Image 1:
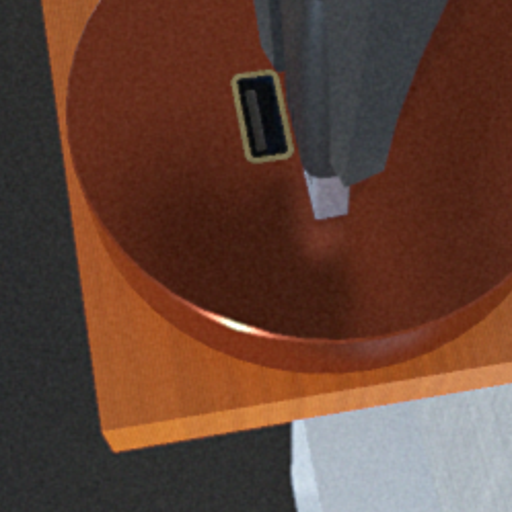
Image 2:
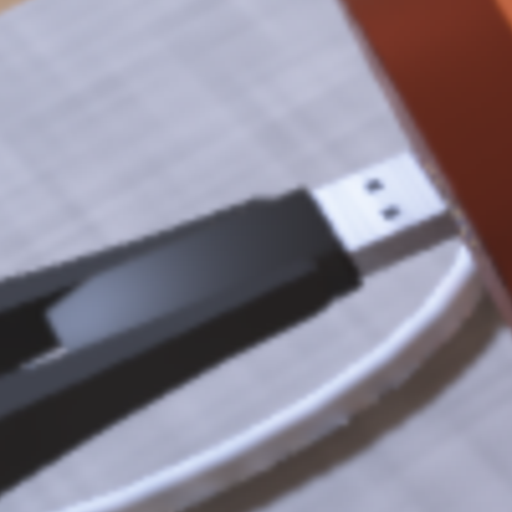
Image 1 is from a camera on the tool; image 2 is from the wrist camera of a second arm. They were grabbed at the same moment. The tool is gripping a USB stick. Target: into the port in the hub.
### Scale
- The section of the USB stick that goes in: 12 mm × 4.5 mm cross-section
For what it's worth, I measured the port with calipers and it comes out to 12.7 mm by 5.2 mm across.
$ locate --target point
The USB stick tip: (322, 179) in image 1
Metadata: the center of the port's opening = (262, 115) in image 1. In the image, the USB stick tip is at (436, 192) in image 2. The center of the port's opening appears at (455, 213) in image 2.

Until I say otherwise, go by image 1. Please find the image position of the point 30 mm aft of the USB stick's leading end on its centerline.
(323, 33)
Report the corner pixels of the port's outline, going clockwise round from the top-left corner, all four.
(235, 79), (272, 74), (289, 153), (251, 158)
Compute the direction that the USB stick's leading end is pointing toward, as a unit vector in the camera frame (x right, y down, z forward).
[0.00, 0.32, 0.95]
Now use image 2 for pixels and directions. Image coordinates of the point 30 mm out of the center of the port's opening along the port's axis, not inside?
(186, 330)
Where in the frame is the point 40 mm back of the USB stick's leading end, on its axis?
(84, 343)
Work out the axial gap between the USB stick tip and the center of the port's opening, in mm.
0.5 mm
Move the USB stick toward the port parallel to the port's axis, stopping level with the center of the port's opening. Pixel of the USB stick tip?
(440, 191)
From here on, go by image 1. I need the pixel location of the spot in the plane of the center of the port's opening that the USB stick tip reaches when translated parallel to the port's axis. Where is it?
(322, 180)
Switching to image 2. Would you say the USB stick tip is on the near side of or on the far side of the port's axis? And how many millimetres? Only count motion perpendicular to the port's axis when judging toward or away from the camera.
far side, 12.6 mm
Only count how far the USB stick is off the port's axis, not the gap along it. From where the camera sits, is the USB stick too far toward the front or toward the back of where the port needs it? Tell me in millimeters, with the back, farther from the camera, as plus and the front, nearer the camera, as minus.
+12.6 mm
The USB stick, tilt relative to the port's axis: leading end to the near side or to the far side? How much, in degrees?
far side, 3°
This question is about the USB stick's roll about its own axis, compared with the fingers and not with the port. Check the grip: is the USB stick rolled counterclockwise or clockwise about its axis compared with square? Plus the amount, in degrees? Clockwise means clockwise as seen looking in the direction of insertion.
clockwise, 15°
